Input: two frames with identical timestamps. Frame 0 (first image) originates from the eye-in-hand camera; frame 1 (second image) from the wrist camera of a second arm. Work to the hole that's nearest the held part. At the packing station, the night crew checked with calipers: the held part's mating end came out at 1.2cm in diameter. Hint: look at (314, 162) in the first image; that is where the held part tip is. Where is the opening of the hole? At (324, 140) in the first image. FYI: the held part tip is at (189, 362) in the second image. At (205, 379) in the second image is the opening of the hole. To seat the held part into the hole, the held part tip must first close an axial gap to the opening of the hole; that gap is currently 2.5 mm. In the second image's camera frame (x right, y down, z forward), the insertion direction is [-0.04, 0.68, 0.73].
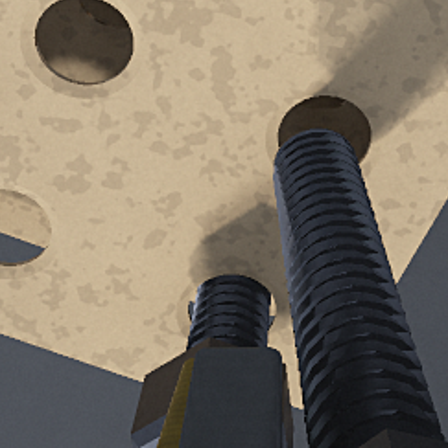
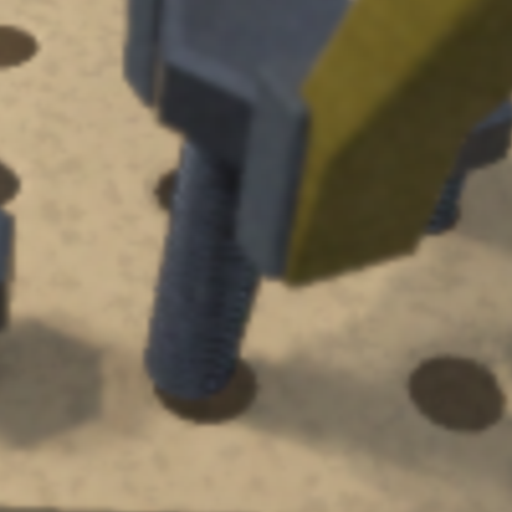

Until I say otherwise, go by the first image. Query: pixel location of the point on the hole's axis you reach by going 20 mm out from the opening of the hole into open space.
(328, 243)
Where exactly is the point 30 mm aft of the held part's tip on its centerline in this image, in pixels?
(354, 348)
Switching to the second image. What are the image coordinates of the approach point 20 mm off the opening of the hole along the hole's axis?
(221, 268)
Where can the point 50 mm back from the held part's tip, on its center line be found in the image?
(259, 67)
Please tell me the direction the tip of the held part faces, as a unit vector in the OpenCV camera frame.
[-0.10, 0.59, 0.80]
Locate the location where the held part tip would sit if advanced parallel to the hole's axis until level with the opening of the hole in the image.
(187, 374)
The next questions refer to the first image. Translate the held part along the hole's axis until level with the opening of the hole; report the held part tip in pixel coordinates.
(314, 151)
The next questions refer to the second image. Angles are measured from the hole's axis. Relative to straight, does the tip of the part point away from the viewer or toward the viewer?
away
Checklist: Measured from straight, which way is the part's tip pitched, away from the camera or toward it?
The tip is pitched 6° away from the camera.
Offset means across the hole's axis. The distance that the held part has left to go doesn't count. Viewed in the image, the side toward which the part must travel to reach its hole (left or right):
Right
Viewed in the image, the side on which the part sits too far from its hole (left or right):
Left
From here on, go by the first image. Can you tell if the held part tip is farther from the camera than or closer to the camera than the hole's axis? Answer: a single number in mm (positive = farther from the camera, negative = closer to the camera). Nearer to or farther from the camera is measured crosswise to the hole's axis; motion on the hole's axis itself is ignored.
1.8
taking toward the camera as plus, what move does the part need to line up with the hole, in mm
+1.8 mm
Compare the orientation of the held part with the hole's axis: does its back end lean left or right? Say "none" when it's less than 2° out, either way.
Right
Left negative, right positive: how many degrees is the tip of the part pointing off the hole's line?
-7°
